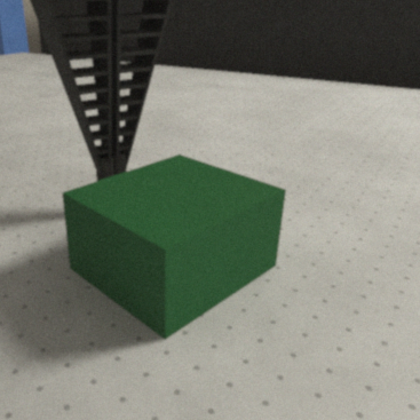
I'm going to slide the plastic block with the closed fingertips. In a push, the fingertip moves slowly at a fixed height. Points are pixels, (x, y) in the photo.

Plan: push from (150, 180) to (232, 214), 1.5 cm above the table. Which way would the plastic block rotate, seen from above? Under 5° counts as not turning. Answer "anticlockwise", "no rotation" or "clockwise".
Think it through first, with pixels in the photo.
In the photo, it goes mostly right.
The center of mass is at (173, 230).
The push's line passes above the center of mass.
Pushing right, above the center of mass, turns it clockwise.
Answer: clockwise
